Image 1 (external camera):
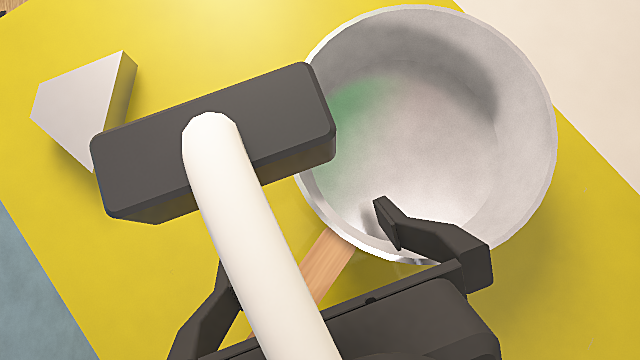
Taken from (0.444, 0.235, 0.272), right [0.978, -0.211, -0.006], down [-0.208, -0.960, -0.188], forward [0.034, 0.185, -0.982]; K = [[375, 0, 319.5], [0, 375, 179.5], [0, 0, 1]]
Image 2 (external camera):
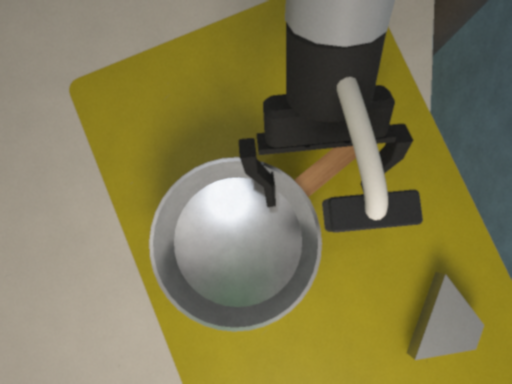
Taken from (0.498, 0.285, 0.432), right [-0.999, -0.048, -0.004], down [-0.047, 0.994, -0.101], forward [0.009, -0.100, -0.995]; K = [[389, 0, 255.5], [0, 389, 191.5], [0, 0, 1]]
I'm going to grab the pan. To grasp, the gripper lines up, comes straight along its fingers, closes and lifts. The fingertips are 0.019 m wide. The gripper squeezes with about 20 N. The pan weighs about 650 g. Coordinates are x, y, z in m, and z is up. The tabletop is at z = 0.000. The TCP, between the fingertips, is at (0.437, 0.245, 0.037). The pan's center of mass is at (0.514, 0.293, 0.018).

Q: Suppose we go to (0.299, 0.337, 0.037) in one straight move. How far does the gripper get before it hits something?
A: About 0.037 m
